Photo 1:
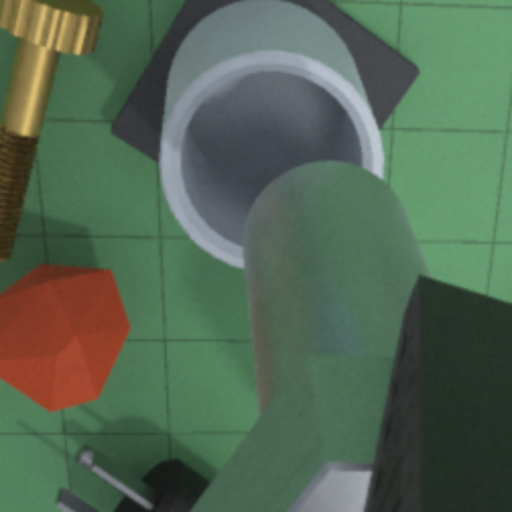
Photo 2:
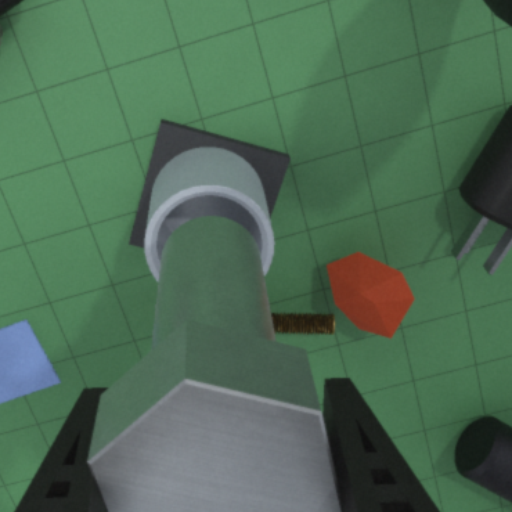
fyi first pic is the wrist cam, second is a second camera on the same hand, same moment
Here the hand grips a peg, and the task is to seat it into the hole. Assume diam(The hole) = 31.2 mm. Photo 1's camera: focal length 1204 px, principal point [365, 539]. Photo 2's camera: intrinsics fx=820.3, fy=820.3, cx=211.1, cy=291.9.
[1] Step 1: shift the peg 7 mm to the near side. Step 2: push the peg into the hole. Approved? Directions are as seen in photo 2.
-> No. That move goes the wrong way. Move the peg 7 mm to the far side. Then push it straight in.
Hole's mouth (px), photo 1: [272, 168]
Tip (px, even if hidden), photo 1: [325, 239]
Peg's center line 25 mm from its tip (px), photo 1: [343, 309]
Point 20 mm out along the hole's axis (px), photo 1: [277, 211]
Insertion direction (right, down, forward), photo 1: [-0.10, -0.58, 0.81]
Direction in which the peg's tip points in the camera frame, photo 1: [-0.12, -0.58, 0.80]
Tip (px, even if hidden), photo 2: [210, 260]
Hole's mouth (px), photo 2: [209, 247]
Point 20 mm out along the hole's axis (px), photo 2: [210, 276]
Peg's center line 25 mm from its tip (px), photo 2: [212, 301]
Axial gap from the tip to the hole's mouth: 26 mm
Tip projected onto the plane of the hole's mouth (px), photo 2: [209, 223]
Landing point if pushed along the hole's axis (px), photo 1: [314, 181]
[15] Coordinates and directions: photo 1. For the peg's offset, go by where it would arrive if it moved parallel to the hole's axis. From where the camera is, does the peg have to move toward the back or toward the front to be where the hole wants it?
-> front
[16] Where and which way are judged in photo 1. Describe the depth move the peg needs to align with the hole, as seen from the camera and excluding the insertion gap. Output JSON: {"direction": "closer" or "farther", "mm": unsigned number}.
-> {"direction": "closer", "mm": 3}
